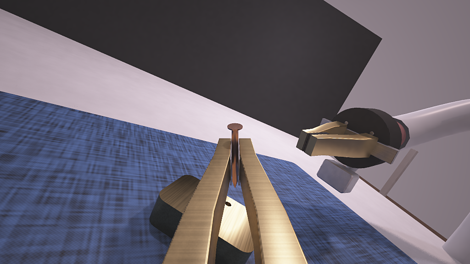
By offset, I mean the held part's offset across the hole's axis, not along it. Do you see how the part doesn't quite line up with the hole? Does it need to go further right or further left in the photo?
It needs to go further right.
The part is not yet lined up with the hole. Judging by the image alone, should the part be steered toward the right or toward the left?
Toward the right
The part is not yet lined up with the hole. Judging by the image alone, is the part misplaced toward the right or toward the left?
Toward the left
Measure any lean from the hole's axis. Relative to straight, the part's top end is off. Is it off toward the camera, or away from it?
toward
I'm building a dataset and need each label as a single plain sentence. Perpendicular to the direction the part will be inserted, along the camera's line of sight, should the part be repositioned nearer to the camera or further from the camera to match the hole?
It should be repositioned nearer to the camera.
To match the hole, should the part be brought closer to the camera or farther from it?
Closer
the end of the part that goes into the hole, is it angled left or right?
right
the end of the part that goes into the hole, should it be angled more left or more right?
left
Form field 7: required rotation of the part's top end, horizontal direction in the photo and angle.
Right, 21°
